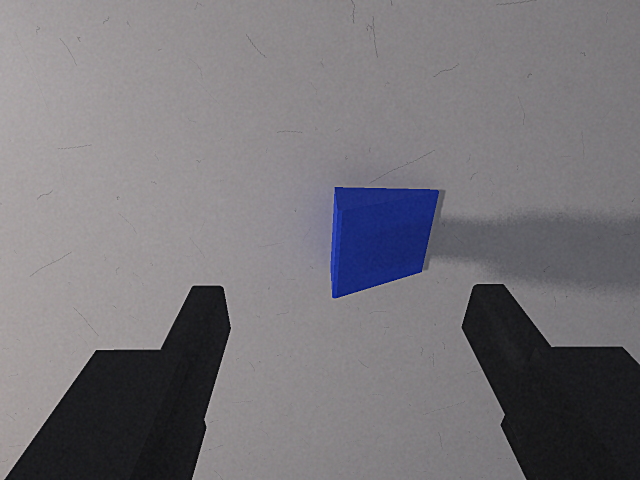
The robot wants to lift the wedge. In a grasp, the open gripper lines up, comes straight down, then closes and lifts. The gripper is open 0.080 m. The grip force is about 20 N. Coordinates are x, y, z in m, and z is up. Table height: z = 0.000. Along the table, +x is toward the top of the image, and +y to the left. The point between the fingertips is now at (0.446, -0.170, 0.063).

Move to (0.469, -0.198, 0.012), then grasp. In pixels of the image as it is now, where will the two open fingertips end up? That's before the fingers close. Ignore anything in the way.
(313, 185) and (497, 185)

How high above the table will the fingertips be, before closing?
0.012 m

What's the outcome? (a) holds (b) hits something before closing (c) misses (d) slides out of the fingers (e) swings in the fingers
d

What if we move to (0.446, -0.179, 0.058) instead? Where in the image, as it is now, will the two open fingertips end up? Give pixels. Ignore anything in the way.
(257, 295) and (484, 294)

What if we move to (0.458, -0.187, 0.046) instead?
(280, 248) and (500, 247)
